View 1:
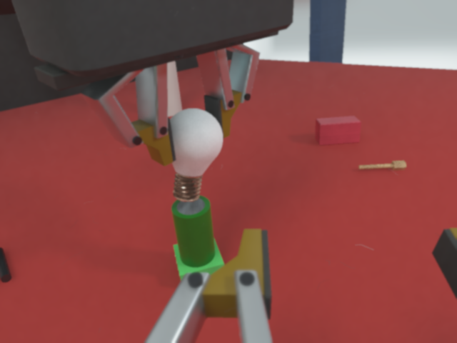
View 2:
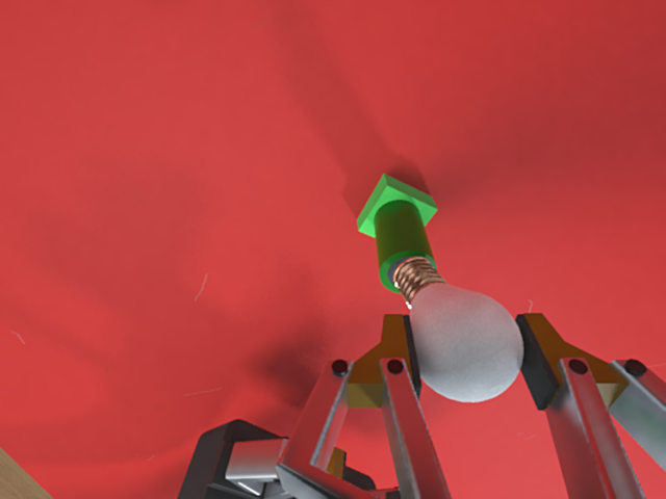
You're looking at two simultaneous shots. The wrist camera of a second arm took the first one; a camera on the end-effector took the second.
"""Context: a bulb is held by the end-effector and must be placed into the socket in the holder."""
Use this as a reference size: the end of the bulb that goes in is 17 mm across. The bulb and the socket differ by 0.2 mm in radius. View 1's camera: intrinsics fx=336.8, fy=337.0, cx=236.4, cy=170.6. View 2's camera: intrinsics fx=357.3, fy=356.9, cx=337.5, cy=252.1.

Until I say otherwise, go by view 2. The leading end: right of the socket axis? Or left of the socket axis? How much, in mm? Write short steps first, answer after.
Leading end at [411, 272], socket at [407, 273]
Gap along the axis ≈ 4.6 mm
Pushed straight in, it lands at [409, 265]
Its miss has a component of 3.7 px right
Scale that way ≈ 2.43 px/mm
Offset = 3.7 / 2.43 = 1.5 mm
Answer: right, 1.5 mm
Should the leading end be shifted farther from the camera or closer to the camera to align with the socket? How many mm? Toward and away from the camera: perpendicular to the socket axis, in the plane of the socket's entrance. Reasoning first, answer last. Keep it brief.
View 2: leading end at [411, 272], socket at [407, 273]
View 1: leading end at [185, 196], socket at [190, 205]
Let g be the gap along the axis, d the offset away from view 2's camera, and s the offset to the right in view 2
s ≈ 1.5 mm
In view 2 it looks -0.2 mm out along the axis: 0.67 g + 0.75 d - 0.01 s = -0.2
In view 1 it looks 6.1 mm out along the axis: 0.8 g - 0.4 d + 0.44 s = 6.1
Solving: g = 4.6 mm, d = -4.4 mm
Answer: farther, 4.4 mm
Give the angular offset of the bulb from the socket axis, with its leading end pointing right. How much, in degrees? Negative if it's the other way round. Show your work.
Leading end at [411, 272]
50 mm back along its center line: [485, 375]
If it were straight, that would be at [435, 383]
The difference has a component of 51.6 px right
At about 3.5 px/mm, that's 51.6 / 3.5 = 14.7 mm
Its tail end leans asin(14.7 / 50) = 17° that way, so its leading end points left
Answer: -17
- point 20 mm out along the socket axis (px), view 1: [187, 178]
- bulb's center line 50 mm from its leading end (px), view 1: [196, 118]
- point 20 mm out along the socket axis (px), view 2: [414, 308]
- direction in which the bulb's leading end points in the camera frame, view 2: [-0.28, -0.57, 0.77]
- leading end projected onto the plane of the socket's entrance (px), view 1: [186, 202]
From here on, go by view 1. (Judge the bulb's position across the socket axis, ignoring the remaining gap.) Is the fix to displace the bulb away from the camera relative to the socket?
No
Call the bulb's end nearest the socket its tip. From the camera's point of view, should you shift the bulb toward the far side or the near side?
The near side
